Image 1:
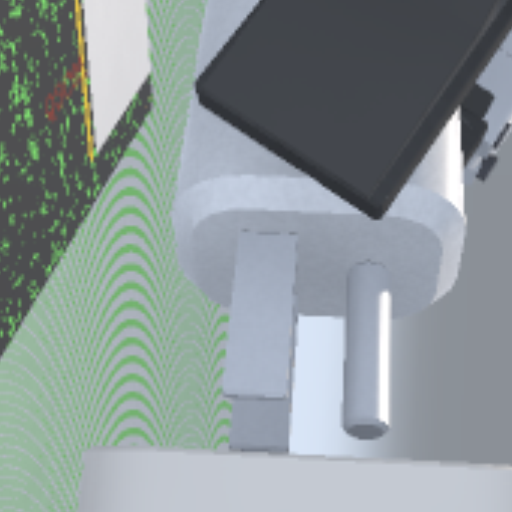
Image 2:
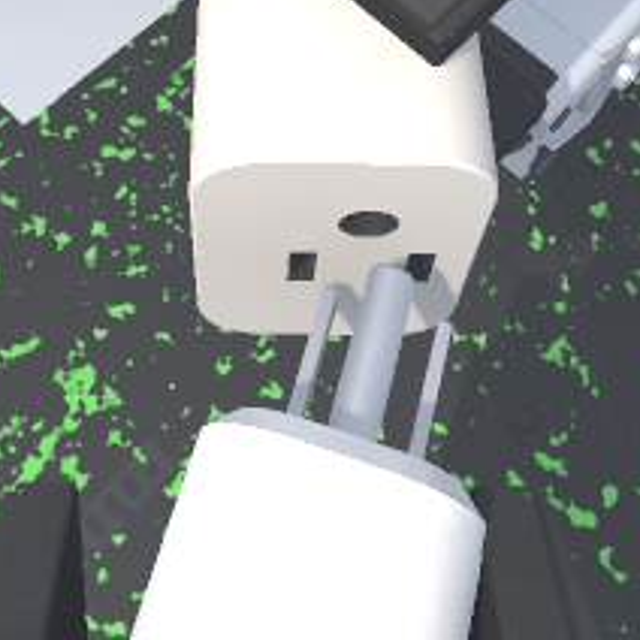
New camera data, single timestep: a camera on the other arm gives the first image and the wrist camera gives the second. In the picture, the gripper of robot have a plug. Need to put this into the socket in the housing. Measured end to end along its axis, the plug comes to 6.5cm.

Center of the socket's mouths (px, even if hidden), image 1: (351, 467)
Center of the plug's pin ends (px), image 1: (307, 428)
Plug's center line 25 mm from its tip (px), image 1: (319, 219)
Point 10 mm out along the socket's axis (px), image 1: (354, 365)
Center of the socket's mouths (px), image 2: (363, 248)
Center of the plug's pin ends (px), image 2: (389, 294)
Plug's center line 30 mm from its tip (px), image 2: (310, 603)
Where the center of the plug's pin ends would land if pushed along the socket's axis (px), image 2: (387, 265)
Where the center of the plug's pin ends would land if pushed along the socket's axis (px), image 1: (305, 462)
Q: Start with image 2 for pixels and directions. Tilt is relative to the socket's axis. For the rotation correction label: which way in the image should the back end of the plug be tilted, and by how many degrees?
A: Right, 17.6°
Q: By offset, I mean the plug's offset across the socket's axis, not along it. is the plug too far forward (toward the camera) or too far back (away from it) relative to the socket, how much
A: too far back, 5 mm
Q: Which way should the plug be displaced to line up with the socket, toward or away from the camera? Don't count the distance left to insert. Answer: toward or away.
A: toward
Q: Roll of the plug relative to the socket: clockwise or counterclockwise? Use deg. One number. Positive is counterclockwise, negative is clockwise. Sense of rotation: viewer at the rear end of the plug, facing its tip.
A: 1.9
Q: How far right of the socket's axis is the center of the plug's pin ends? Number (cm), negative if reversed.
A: 0.2
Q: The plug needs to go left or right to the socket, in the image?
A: Left
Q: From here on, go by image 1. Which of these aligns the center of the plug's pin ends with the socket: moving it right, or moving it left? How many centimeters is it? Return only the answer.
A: Right, 0.5 cm
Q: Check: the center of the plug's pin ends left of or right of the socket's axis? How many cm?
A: Left, 0.5 cm
